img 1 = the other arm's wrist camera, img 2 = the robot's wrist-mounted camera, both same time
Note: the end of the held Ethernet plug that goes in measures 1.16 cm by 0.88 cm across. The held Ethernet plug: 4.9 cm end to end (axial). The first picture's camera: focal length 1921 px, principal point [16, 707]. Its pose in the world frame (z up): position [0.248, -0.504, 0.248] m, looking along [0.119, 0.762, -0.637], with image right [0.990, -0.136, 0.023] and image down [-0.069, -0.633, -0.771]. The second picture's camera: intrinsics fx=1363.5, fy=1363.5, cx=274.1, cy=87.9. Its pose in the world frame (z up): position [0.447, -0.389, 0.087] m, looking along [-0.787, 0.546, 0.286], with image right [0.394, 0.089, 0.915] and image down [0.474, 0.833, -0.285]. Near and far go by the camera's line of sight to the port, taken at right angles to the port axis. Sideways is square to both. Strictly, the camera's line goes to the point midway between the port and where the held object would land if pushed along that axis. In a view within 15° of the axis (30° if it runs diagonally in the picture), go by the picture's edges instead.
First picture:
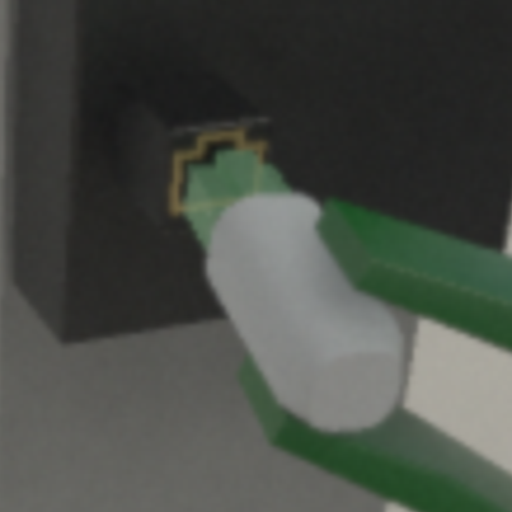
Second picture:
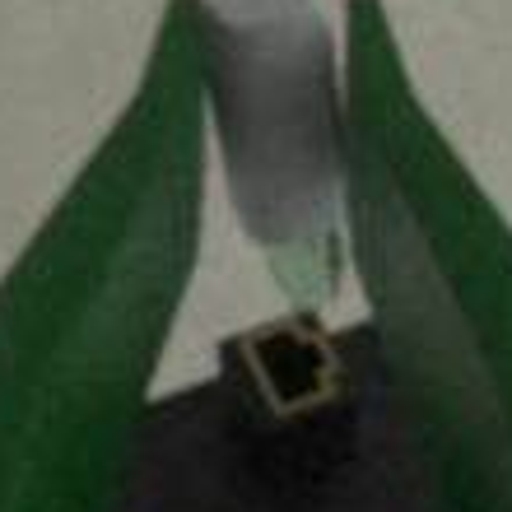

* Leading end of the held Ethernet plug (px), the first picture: [227, 187]
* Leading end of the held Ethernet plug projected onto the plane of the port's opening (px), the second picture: [301, 331]
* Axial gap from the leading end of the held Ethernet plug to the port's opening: 11.9 mm
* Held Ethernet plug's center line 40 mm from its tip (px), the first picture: [328, 348]
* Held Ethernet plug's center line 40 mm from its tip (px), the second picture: [267, 57]
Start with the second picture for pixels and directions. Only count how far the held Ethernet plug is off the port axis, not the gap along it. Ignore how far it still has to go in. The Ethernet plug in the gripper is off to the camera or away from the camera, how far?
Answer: Away from the camera, 5.8 mm.
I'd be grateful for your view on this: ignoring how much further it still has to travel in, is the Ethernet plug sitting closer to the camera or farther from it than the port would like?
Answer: farther
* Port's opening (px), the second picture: [287, 365]
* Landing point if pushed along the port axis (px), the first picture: [191, 152]
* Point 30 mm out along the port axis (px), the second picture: [288, 231]
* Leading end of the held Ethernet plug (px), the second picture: [302, 281]
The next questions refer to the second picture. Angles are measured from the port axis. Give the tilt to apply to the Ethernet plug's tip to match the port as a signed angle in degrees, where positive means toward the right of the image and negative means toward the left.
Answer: -7°
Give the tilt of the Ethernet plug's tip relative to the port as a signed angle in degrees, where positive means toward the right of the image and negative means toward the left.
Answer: +7°
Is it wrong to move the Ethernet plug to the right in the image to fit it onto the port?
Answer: Yes
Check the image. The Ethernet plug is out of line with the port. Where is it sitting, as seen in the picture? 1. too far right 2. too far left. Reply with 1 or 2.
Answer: 1
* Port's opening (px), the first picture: [217, 177]
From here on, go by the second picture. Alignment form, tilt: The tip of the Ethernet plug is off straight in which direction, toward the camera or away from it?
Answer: The tip is off straight by 5° toward the camera.
